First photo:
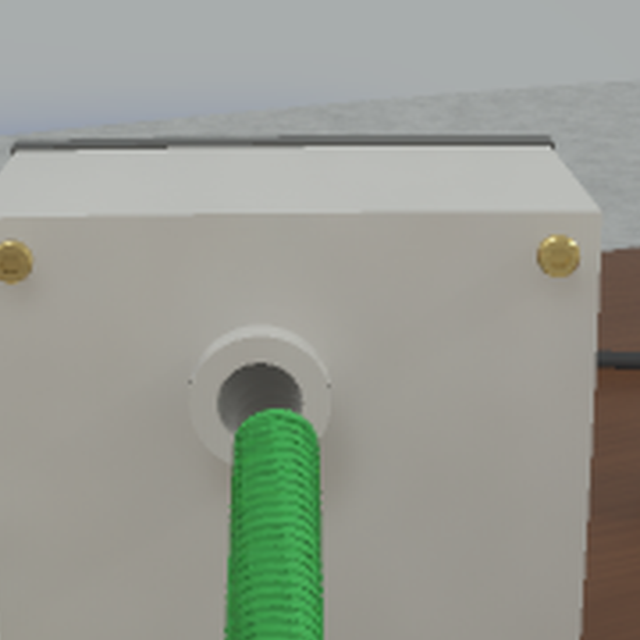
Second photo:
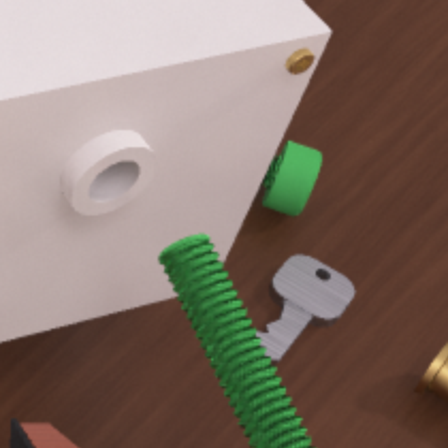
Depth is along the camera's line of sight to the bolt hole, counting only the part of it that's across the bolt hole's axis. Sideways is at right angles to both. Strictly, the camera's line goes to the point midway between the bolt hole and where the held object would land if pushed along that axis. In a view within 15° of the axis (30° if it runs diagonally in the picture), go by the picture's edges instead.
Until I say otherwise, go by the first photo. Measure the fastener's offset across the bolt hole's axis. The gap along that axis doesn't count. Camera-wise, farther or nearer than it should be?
Nearer
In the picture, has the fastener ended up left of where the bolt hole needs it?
No
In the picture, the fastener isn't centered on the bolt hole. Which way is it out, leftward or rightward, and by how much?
Rightward, 2.0 mm
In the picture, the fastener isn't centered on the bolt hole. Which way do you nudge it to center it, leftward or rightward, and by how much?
Leftward, 2.0 mm
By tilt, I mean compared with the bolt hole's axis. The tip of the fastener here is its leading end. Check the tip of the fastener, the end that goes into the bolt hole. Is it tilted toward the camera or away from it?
Toward the camera
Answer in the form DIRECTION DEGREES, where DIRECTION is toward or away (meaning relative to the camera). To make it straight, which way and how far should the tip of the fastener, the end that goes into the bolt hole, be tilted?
away 16
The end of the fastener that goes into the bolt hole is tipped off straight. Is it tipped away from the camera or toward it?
toward
